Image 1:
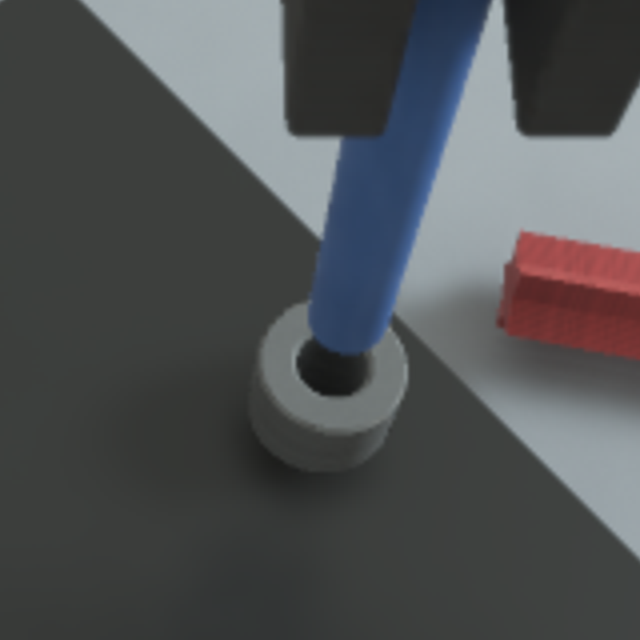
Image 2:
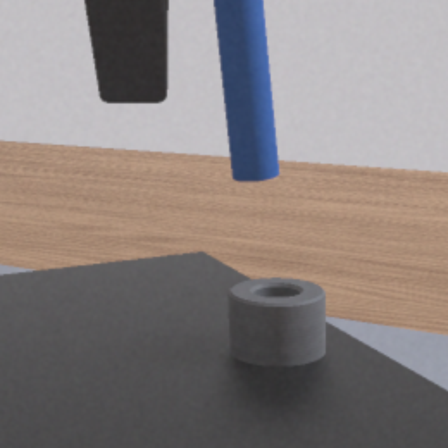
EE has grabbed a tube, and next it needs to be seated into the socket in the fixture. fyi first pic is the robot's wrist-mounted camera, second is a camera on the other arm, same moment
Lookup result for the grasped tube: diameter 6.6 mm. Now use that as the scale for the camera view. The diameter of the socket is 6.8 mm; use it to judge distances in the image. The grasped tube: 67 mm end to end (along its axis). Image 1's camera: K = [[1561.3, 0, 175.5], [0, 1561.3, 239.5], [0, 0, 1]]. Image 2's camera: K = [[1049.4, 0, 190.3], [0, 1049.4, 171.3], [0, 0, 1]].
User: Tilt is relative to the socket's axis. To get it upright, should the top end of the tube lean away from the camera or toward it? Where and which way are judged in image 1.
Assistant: away

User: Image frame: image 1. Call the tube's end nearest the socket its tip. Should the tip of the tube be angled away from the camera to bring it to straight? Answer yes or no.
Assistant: no

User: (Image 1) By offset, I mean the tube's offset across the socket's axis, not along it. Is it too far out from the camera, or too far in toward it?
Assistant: Too far in toward the camera, 5.2 mm.

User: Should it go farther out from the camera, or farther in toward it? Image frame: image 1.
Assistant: Farther out from the camera, 5.2 mm.
